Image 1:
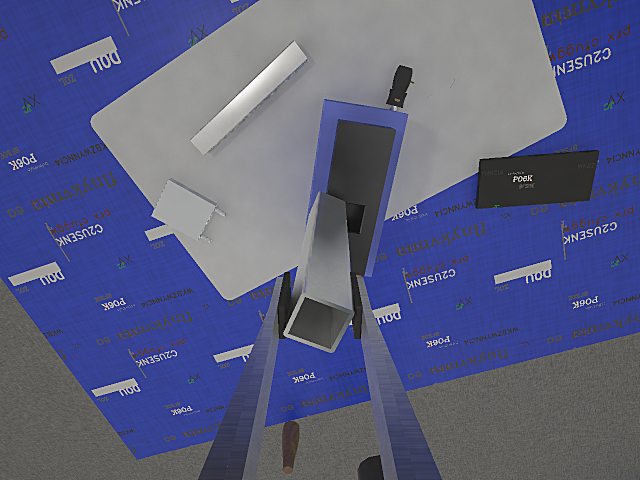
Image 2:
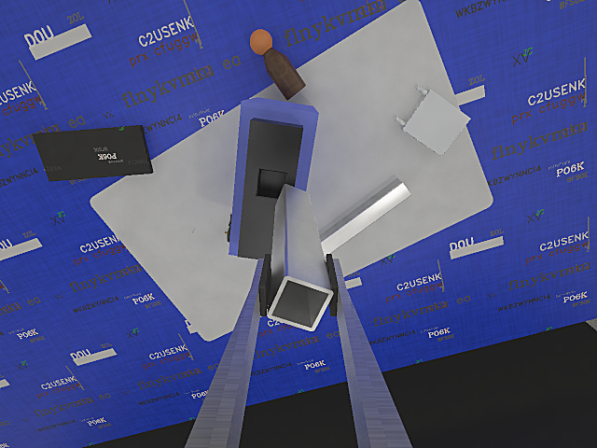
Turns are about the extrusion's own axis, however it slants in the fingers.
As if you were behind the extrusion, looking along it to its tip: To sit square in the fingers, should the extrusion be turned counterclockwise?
yes
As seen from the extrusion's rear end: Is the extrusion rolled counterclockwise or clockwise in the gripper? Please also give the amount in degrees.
clockwise, 23 degrees
